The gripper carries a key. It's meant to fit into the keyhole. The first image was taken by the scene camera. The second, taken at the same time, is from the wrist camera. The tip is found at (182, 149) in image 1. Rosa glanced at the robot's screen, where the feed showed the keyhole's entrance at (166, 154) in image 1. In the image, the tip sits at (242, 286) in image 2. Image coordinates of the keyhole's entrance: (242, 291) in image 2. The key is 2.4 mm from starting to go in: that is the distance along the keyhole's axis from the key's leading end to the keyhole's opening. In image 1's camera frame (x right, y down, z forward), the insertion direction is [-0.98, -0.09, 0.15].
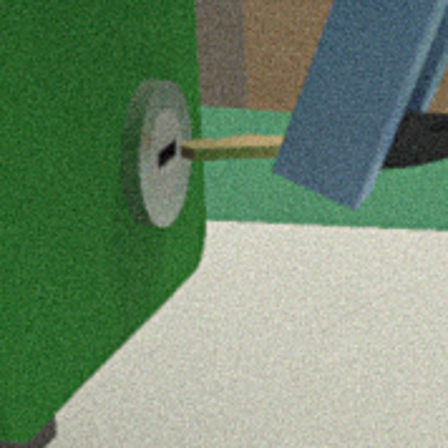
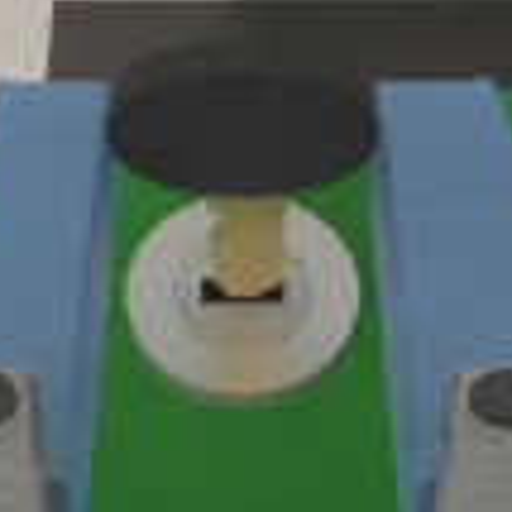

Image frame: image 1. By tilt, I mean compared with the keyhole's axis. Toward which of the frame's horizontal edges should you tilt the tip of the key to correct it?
Toward the top edge
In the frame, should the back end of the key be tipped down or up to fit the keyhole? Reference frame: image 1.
down
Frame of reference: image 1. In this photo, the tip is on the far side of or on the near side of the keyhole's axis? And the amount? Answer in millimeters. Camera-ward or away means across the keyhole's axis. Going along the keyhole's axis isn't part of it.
0 mm
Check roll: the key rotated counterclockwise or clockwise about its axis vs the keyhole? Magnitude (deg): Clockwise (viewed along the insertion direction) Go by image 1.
0°
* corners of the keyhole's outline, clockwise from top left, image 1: (156, 152), (175, 138), (176, 155), (157, 170)
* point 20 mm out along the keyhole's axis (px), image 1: (303, 163)
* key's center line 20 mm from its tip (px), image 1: (318, 143)
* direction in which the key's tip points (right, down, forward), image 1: [-0.98, 0.01, 0.20]
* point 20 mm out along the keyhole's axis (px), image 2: (242, 170)
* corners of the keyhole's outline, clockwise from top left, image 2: (200, 278), (284, 278), (284, 303), (199, 303)
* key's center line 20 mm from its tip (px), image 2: (242, 188)
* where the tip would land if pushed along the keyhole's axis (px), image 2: (242, 299)
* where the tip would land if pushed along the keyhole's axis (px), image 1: (166, 148)
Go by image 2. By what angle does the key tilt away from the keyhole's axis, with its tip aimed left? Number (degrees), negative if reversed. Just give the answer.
0
